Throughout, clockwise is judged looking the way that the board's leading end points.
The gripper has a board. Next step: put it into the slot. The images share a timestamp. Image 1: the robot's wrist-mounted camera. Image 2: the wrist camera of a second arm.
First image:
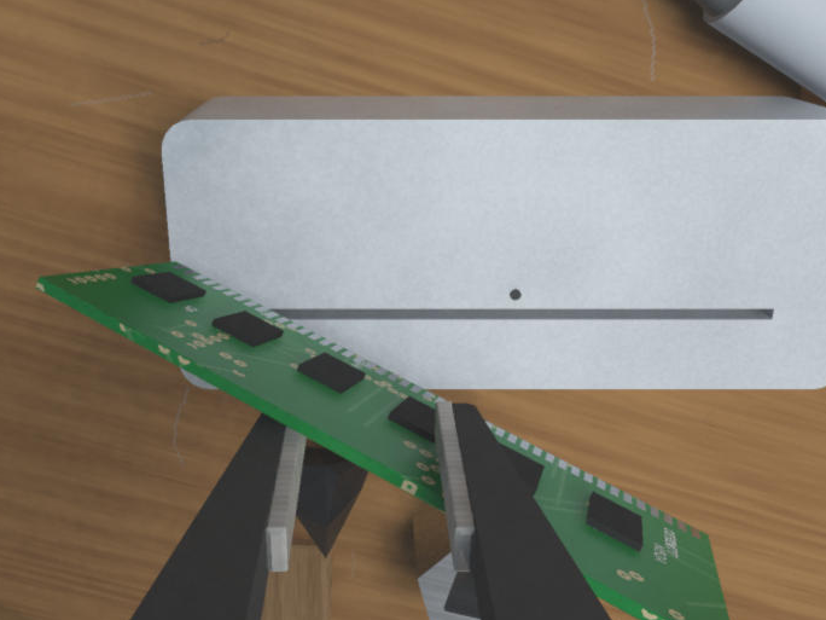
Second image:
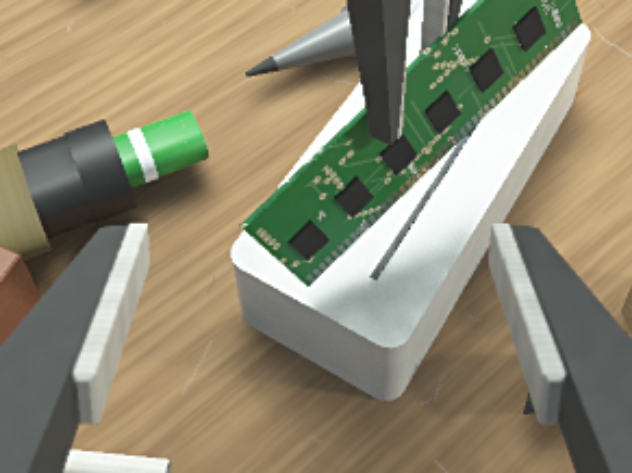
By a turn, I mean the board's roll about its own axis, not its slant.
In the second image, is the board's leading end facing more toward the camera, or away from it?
Away
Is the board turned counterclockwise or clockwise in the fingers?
Clockwise
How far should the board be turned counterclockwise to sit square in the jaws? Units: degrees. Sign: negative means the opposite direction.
+23.9
